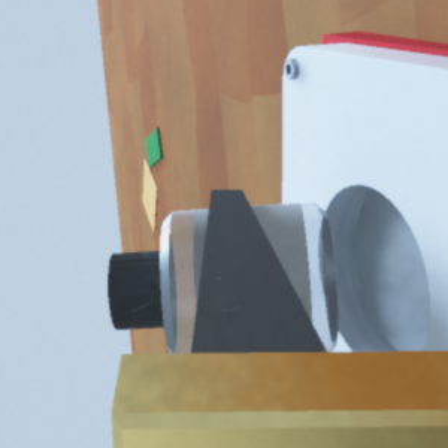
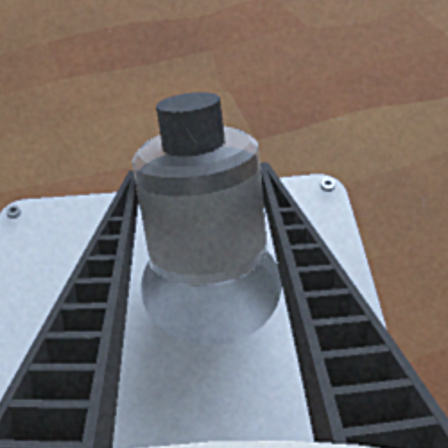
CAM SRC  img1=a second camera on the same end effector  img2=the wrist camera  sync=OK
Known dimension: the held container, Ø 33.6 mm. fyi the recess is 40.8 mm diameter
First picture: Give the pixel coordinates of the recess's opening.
[368, 278]
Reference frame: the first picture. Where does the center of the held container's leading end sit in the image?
[329, 279]
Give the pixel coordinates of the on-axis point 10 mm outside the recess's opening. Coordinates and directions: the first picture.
[327, 286]
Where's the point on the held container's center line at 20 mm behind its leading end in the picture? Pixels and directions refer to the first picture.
[236, 284]
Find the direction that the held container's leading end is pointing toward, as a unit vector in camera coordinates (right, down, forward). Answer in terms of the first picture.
[1.00, -0.07, -0.07]
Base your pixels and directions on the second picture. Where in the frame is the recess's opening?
[211, 283]
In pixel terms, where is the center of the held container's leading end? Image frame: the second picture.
[209, 258]
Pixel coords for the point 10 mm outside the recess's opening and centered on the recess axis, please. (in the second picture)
[210, 263]
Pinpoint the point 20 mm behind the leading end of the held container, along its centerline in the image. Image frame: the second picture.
[200, 195]
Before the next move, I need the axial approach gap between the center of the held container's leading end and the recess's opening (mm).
7.6
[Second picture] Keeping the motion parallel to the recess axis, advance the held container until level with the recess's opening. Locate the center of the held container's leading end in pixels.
[209, 273]
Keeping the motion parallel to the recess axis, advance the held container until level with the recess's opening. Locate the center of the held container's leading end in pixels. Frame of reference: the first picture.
[358, 273]
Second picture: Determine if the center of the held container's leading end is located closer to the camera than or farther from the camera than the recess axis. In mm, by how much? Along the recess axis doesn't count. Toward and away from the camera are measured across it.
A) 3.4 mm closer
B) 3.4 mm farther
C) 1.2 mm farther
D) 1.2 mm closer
B
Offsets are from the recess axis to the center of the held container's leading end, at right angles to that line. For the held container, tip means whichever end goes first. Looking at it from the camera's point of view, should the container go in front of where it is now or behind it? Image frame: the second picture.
front
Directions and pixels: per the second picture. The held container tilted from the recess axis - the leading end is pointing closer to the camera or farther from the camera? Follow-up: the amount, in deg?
25 degrees closer
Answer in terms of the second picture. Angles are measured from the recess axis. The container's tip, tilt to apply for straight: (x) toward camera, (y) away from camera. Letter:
y
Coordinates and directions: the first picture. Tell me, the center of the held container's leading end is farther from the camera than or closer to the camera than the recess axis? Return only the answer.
Farther
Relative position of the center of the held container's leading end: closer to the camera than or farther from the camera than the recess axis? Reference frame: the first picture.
Farther
